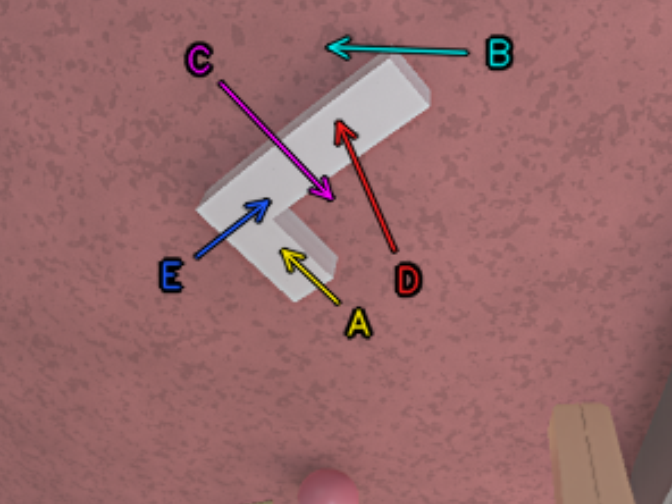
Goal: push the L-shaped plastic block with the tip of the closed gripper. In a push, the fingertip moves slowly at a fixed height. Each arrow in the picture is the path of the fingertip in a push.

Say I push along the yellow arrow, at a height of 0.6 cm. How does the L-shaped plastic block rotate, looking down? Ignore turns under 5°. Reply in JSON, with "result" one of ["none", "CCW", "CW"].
{"result": "CW"}
